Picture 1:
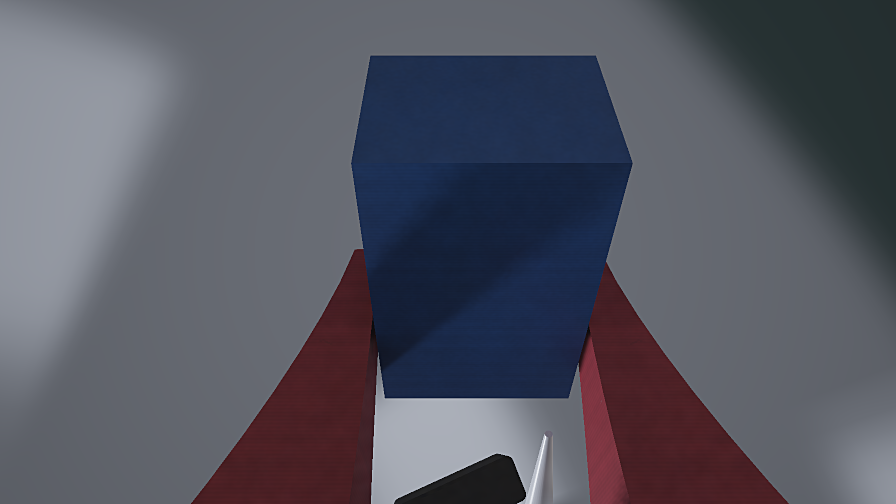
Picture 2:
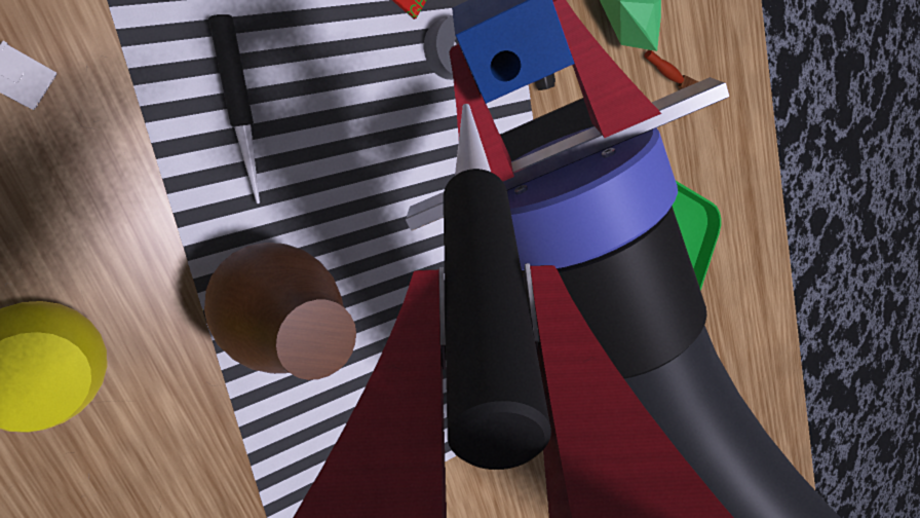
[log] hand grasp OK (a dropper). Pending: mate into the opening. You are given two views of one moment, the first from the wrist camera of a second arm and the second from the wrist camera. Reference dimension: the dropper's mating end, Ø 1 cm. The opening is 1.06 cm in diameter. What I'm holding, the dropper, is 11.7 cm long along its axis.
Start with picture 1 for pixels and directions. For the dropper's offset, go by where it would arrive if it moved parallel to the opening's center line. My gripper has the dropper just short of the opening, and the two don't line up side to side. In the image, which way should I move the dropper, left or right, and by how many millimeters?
Left, 12.8 mm

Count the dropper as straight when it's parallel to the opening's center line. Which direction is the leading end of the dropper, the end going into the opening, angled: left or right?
left

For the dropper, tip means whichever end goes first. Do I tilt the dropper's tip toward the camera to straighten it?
Yes.

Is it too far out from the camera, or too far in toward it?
Too far out from the camera, 8.3 mm.
